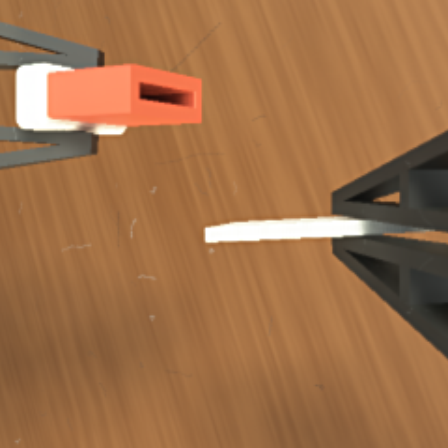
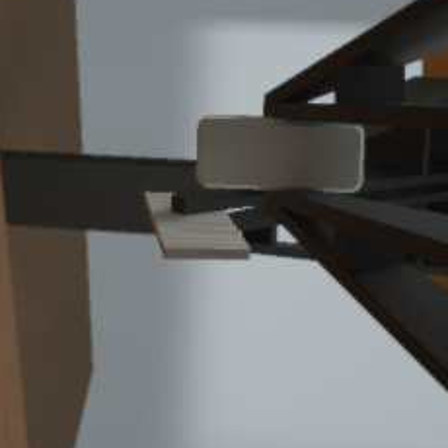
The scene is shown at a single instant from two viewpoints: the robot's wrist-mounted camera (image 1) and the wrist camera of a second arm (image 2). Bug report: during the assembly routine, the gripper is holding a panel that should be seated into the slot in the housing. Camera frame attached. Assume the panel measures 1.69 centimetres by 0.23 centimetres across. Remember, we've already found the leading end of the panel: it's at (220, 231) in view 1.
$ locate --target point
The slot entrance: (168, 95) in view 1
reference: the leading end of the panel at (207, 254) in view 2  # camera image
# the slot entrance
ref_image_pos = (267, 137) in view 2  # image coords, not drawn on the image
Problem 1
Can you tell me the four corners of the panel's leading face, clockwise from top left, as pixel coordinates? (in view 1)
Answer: (204, 228), (234, 222), (235, 234), (205, 241)
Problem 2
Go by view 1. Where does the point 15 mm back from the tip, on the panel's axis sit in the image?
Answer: (303, 227)
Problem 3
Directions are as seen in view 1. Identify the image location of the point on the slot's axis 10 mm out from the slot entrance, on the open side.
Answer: (219, 91)
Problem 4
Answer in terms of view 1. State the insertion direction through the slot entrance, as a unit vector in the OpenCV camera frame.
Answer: [-0.85, 0.01, 0.53]
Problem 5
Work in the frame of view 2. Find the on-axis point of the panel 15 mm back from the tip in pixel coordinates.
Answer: (195, 230)
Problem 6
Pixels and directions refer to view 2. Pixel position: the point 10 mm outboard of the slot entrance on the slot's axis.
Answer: (263, 131)
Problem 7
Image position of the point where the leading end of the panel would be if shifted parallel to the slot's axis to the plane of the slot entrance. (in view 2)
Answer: (207, 261)
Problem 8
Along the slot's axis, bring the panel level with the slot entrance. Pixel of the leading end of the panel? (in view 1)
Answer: (199, 230)
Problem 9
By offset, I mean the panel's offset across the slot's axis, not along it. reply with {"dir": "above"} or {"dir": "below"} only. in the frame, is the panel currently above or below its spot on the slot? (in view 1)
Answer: {"dir": "below"}
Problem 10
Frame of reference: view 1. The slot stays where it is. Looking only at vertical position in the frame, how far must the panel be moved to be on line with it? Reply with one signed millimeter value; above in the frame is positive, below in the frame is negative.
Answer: +24.1 mm
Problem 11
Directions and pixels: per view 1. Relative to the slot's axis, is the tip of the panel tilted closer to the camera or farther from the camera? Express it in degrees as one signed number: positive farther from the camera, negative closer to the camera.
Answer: -10
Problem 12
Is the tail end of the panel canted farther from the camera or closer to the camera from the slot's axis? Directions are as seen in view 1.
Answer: Farther
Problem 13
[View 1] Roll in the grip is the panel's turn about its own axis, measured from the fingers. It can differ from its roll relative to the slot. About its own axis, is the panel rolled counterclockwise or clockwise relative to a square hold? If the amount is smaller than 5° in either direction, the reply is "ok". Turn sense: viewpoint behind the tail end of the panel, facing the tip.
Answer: ok
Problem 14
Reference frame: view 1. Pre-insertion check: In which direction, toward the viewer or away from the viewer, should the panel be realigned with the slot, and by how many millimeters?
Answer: Toward the viewer, 10.0 mm
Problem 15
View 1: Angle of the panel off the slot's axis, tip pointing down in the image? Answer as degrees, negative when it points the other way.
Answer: +4
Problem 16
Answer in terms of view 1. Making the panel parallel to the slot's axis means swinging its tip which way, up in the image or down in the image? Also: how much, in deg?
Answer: 4° up
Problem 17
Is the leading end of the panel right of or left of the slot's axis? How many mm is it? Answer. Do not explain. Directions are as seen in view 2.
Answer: 10.8 mm left
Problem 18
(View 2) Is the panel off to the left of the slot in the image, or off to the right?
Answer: It's off to the left.
